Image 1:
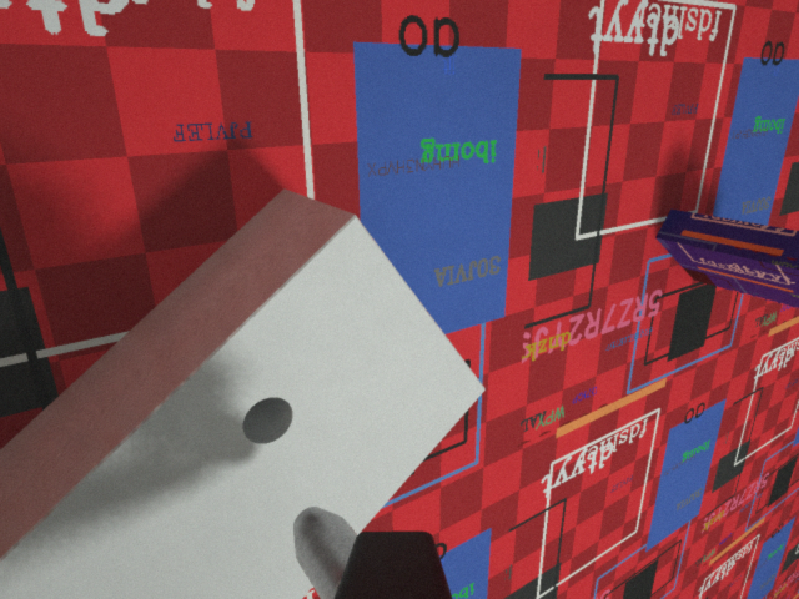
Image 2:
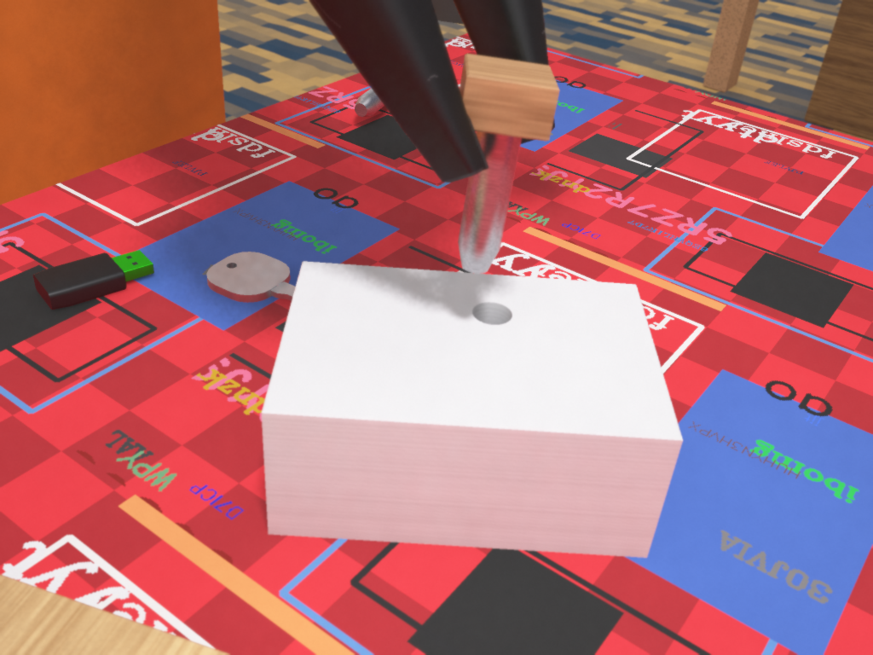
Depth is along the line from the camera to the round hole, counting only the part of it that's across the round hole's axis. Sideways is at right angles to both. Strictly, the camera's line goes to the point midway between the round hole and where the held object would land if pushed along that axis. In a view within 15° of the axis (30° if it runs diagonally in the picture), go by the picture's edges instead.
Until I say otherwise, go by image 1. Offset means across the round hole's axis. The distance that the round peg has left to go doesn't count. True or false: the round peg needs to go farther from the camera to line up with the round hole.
False
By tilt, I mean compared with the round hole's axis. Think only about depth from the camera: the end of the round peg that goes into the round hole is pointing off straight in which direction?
Away from the camera
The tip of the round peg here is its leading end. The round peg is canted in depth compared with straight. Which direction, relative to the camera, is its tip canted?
Away from the camera
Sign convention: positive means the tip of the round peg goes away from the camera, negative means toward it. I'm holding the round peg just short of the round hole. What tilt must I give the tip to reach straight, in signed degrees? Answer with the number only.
-7
